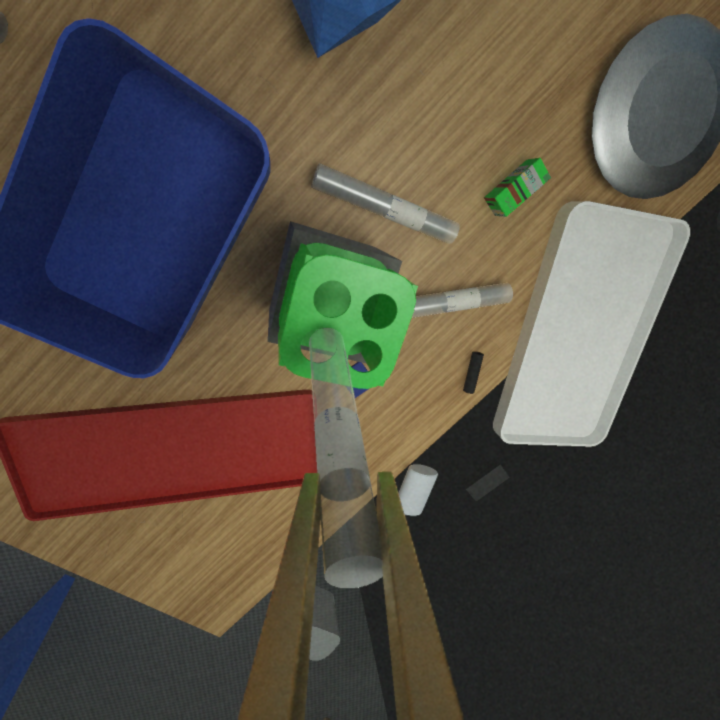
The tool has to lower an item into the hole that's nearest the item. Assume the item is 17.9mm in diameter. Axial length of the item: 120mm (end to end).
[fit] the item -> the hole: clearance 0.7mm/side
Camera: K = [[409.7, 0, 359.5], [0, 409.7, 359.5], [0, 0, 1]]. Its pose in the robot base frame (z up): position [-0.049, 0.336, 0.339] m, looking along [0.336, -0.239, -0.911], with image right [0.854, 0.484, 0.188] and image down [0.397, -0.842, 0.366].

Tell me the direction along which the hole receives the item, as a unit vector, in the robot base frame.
[0.00, 0.00, -1.00]

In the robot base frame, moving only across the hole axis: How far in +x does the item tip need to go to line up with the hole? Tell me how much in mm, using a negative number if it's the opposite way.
-1.4

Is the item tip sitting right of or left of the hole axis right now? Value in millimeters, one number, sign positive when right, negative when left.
4.4

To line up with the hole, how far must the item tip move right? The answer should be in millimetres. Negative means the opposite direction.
-4.4

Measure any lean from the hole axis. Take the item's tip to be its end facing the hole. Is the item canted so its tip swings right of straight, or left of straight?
Right

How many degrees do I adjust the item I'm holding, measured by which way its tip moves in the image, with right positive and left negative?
-6°

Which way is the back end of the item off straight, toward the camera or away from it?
Away from the camera, by 13°.

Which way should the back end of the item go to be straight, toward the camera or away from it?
Toward the camera, by 13°.

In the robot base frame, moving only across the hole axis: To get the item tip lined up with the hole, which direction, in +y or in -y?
-y

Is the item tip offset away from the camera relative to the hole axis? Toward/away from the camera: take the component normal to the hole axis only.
no

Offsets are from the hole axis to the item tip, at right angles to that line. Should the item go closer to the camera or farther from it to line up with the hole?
Farther
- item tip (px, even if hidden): (326, 341)
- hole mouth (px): (319, 346)
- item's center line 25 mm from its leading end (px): (330, 370)
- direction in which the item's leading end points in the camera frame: [-0.14, -0.58, 0.80]
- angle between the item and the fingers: 18°
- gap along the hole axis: 3.0 mm
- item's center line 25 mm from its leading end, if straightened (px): (332, 359)
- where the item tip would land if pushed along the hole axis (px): (325, 339)
